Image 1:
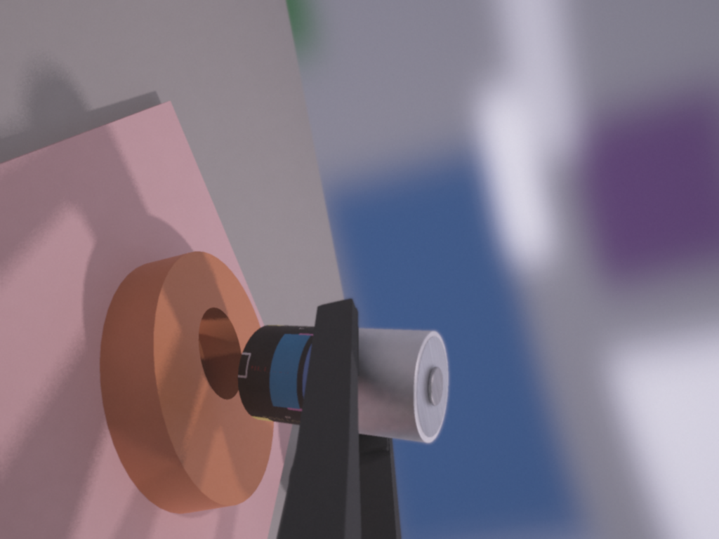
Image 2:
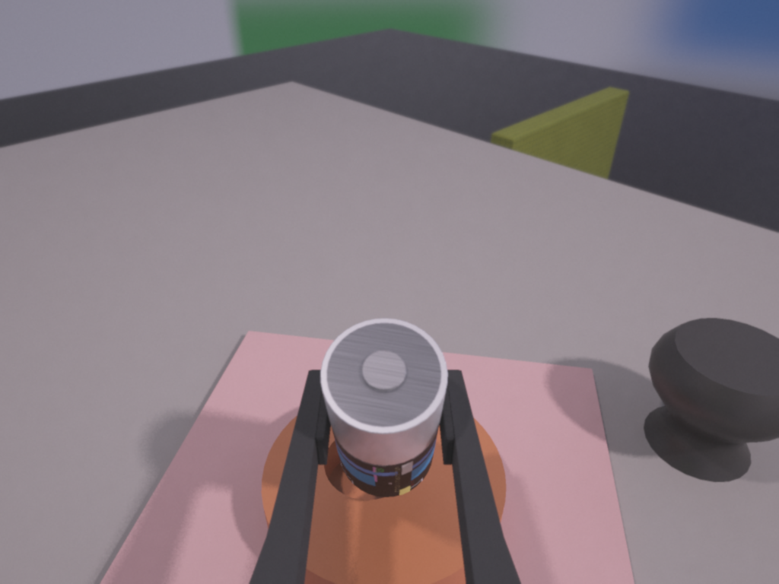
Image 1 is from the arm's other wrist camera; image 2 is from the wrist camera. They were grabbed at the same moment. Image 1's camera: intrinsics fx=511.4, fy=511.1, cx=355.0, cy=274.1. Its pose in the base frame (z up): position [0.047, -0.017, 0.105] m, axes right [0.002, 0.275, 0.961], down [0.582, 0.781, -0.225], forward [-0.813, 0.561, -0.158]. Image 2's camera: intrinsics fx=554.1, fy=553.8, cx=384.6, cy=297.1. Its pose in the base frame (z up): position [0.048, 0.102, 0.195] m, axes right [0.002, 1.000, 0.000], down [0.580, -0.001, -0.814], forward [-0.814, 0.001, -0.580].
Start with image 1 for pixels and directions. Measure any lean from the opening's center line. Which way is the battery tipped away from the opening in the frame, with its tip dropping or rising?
rising

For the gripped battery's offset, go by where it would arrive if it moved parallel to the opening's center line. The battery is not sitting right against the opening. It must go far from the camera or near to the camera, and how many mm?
Far from the camera, by 1.2 mm.

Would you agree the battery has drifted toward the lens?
Yes

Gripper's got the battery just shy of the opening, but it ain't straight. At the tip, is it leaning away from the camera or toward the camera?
Away

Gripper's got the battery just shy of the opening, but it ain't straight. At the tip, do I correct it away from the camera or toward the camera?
Toward
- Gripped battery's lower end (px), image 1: (267, 371)
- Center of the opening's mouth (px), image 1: (222, 352)
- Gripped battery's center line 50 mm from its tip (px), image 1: (399, 383)
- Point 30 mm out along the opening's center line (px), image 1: (300, 335)
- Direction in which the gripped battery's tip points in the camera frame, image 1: [-0.90, 0.01, 0.44]
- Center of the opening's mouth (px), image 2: (368, 460)
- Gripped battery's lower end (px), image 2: (386, 449)
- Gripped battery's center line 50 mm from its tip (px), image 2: (384, 389)
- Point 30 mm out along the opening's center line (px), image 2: (367, 405)
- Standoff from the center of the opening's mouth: 16.0 mm
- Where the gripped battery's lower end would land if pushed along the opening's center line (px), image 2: (386, 477)
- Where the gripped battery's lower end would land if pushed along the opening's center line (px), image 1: (225, 380)
